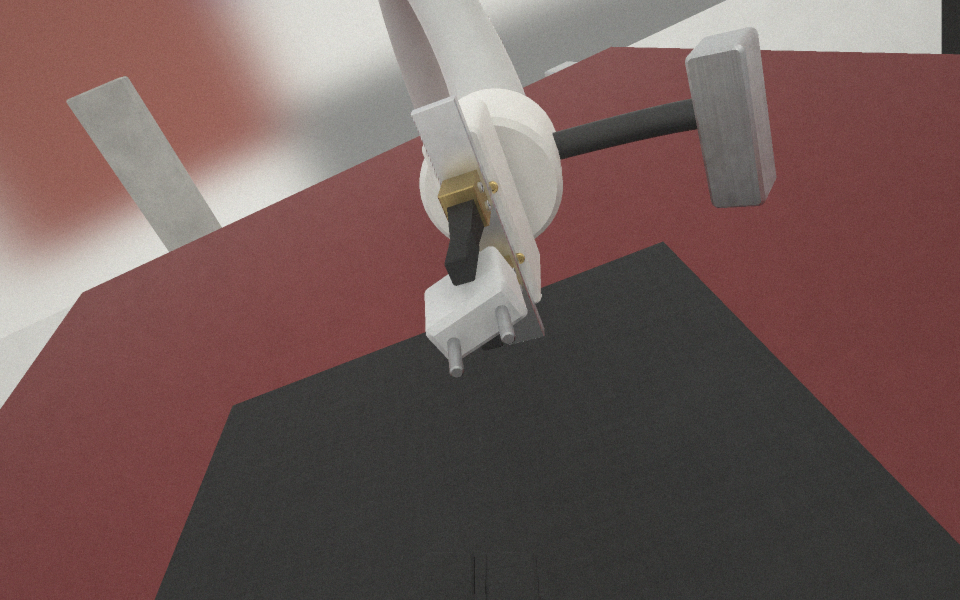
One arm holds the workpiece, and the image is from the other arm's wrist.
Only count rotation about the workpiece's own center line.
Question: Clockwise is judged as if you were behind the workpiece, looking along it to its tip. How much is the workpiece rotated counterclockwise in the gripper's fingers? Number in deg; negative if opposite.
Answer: -15.3

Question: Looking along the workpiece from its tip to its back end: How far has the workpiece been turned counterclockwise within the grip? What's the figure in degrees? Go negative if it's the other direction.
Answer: 15.3

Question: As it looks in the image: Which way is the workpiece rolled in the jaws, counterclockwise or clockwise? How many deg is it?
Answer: Counterclockwise, 15.3°
